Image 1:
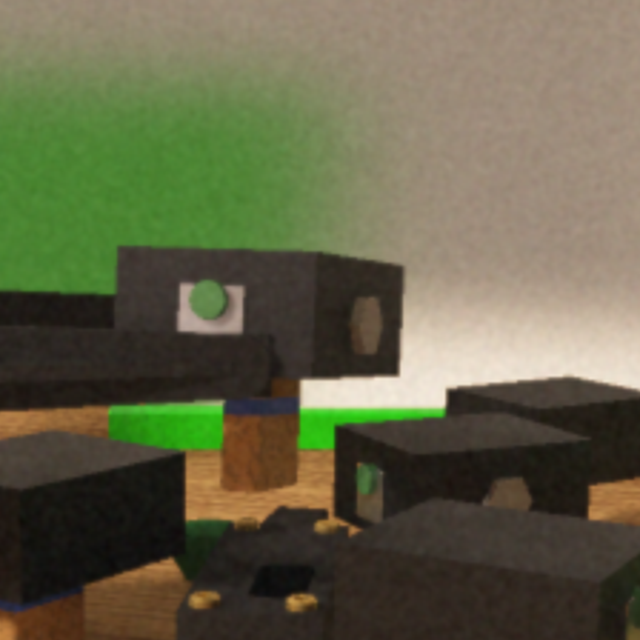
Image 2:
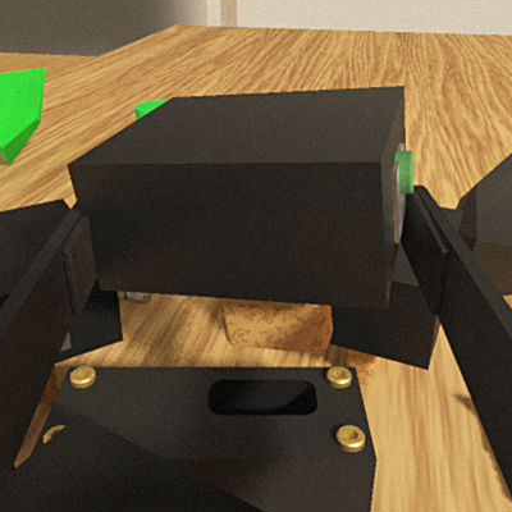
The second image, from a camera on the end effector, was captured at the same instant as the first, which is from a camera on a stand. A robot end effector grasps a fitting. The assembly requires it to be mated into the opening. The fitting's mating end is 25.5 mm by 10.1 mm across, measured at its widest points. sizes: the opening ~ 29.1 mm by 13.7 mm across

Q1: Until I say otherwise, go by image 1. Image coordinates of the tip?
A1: [259, 487]
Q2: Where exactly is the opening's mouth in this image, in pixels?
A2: [282, 580]
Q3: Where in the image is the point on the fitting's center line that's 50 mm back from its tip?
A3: [268, 275]
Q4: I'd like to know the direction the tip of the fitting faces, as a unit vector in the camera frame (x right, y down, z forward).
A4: [-0.04, 1.00, 0.02]
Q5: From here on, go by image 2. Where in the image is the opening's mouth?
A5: [262, 396]
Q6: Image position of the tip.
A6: [279, 337]
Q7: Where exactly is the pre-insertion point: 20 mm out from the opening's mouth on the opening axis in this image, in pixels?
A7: [263, 335]
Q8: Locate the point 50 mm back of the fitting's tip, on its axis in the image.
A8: [253, 142]
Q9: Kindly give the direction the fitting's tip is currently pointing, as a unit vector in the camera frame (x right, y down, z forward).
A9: [0.12, 0.91, 0.40]
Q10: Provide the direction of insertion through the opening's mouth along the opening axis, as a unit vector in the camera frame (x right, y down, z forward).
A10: [0.00, 0.91, 0.42]
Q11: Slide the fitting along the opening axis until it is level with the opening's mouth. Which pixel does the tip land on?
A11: [277, 411]
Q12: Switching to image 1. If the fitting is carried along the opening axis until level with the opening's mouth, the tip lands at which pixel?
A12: [258, 584]
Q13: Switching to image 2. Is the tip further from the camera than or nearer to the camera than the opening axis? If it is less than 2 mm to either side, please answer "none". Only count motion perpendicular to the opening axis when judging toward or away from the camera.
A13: Nearer
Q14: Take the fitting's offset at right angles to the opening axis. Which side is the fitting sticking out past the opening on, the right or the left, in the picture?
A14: right
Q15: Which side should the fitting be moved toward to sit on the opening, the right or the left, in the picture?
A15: left
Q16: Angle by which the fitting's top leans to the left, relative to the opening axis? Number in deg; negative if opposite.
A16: 7
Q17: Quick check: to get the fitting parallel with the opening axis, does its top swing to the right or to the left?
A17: Right
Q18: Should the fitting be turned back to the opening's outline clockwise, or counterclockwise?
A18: counterclockwise
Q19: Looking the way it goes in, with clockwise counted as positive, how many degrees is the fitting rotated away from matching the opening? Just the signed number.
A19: +17
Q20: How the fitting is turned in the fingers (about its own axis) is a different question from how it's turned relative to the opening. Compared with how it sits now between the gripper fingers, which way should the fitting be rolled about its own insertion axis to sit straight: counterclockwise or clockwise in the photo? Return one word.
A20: counterclockwise
